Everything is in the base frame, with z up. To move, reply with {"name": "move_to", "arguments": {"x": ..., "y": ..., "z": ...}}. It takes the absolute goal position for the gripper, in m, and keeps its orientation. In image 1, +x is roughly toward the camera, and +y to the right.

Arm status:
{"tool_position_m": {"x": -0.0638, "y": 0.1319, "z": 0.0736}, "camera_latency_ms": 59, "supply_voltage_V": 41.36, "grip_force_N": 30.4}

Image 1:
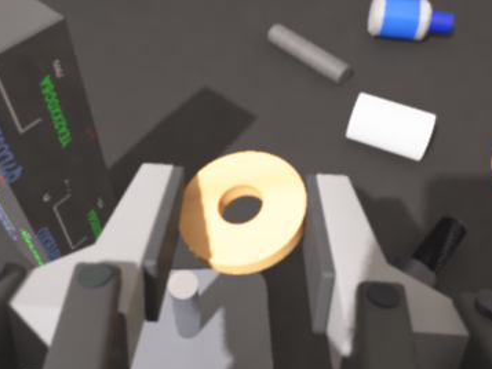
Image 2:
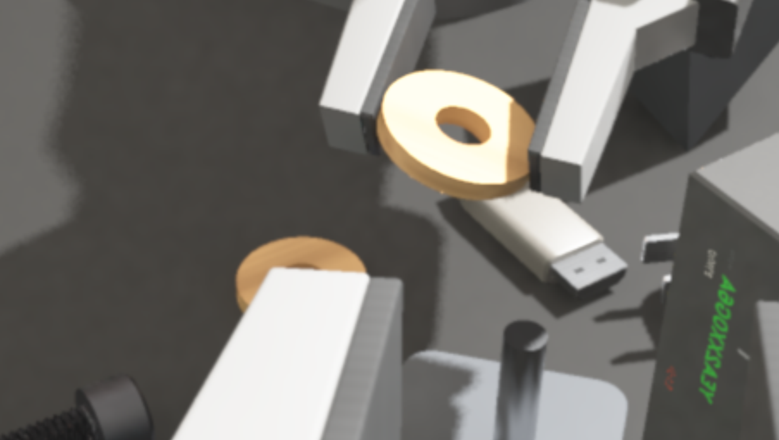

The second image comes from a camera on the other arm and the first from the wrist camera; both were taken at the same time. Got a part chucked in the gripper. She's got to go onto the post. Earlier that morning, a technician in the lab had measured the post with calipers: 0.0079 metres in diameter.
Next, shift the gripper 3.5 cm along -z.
{"name": "move_to", "arguments": {"x": -0.0638, "y": 0.1319, "z": 0.0386}}
